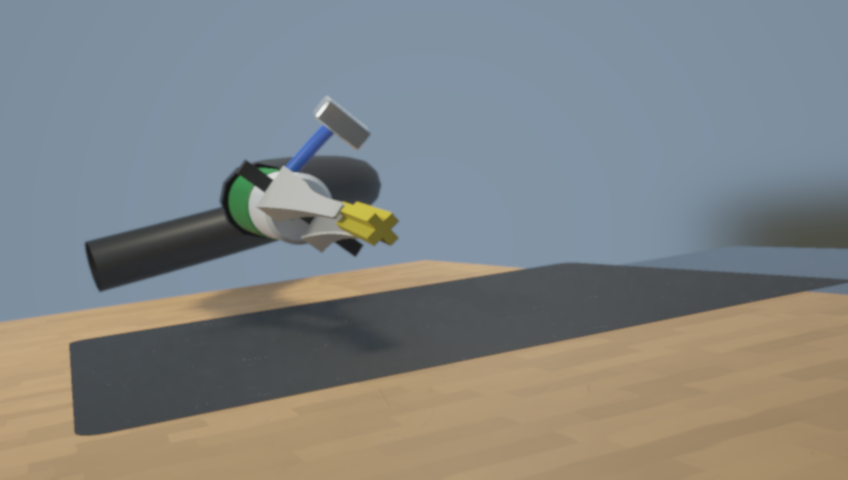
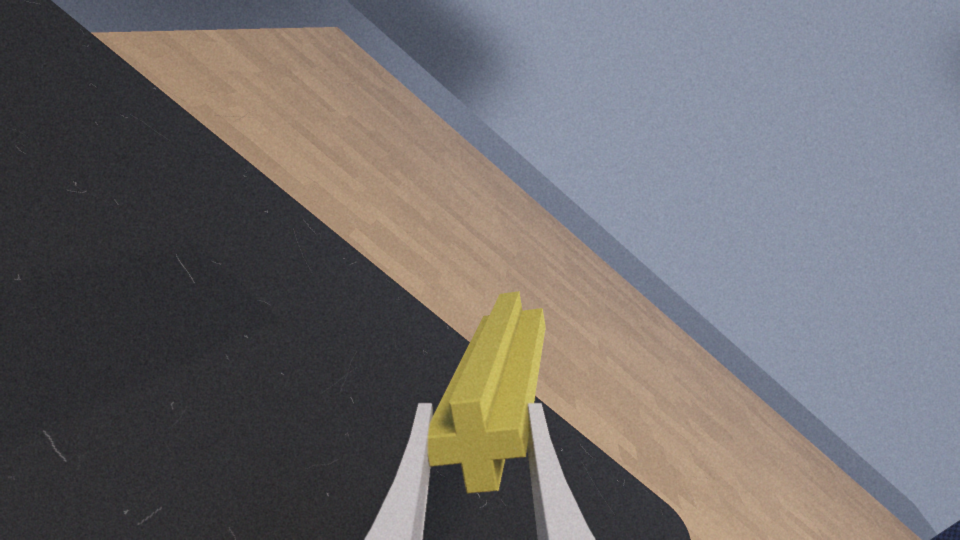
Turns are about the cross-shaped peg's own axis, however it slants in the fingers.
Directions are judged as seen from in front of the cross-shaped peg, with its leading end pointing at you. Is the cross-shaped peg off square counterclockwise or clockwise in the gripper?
clockwise
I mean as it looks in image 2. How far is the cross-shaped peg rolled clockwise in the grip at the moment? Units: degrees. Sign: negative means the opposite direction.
-10
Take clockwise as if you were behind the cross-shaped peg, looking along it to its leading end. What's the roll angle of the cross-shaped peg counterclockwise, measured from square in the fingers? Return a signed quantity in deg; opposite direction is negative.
+10
